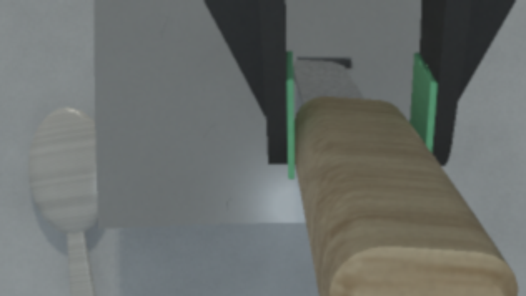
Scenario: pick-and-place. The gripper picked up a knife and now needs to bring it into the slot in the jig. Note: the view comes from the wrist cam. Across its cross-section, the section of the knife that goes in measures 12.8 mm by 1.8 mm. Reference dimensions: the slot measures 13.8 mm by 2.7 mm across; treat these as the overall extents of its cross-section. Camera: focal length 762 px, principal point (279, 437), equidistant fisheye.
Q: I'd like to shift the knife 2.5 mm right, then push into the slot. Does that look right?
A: No. Swing the knife's top 3° left and 21° toward the top of the picture, pivoting on its bottom. Turn it 3° counterclockwise, as seen from its top. Then make that move, and guide it straight in.
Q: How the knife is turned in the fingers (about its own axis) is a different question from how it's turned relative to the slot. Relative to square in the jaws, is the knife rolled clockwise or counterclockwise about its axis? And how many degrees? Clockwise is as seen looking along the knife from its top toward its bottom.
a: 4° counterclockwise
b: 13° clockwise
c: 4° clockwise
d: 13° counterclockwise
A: c
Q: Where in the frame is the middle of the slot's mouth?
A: (324, 63)
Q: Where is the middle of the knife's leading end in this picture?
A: (315, 62)
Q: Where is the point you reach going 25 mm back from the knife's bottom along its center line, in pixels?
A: (324, 82)
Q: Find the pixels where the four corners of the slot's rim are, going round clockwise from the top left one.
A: (297, 58), (351, 58), (351, 68), (297, 68)
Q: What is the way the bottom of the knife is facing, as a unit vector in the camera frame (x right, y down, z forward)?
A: [-0.04, -0.63, 0.78]
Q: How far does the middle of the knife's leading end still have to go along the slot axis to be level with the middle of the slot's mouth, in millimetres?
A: Can't tell exactly from nearly end-on: probably 0 to 13 mm. A look from the side would settle it.
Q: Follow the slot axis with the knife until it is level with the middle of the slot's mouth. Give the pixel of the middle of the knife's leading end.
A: (315, 62)
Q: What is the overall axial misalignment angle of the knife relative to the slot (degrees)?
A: 22
